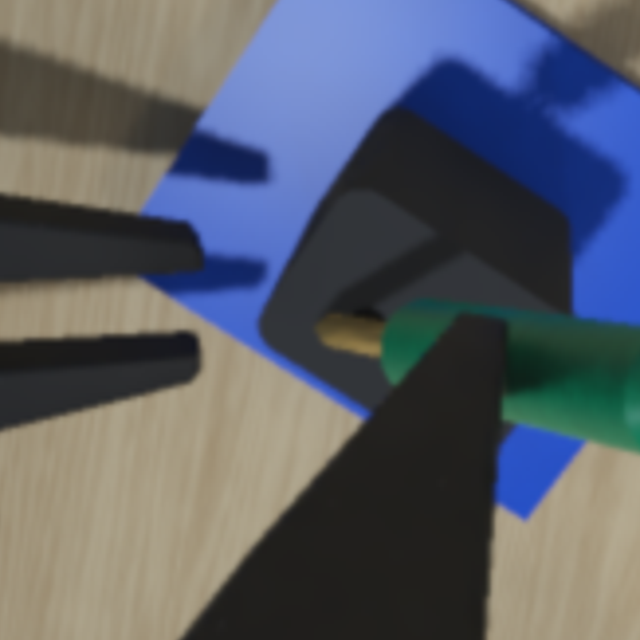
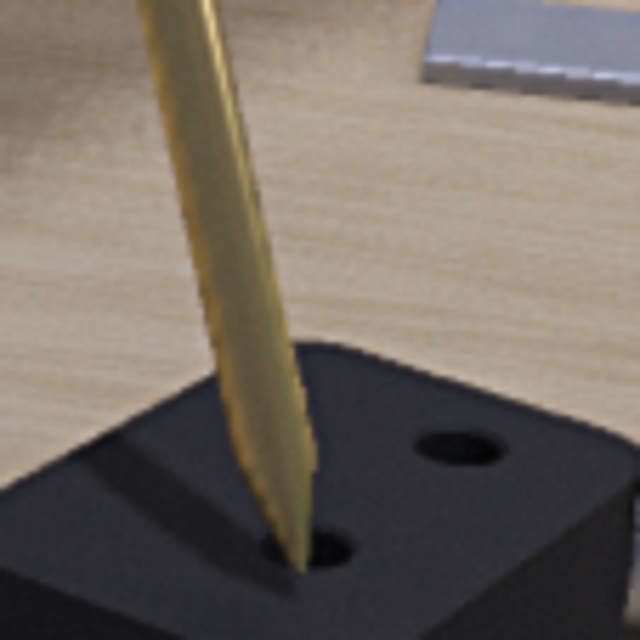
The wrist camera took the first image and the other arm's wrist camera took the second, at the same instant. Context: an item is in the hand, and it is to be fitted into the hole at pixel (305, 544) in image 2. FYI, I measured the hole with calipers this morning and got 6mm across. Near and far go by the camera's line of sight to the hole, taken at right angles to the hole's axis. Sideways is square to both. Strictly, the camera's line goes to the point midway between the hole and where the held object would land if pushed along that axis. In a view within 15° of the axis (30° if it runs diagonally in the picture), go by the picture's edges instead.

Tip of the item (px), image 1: (316, 326)
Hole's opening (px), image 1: (366, 327)
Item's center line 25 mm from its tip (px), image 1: (379, 338)
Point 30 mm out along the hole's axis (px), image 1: (340, 407)
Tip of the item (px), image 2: (300, 573)
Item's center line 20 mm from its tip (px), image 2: (230, 250)
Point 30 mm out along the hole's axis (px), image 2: (345, 84)
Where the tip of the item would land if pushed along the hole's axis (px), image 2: (298, 600)
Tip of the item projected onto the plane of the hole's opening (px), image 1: (318, 322)
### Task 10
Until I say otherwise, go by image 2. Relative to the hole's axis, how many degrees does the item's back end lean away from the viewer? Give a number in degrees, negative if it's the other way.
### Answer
29
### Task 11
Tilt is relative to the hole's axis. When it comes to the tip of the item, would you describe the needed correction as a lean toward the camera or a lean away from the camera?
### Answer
Away
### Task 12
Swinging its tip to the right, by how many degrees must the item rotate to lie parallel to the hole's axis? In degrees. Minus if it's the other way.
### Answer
-17
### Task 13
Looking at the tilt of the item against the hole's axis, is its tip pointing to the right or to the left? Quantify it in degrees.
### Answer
17° right
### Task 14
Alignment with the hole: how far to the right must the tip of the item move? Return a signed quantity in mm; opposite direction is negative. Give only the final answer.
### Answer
0
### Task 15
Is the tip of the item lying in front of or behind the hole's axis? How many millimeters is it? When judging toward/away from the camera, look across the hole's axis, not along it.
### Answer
8 mm in front
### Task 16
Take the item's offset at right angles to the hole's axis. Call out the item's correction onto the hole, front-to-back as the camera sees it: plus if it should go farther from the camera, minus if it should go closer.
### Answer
+8 mm
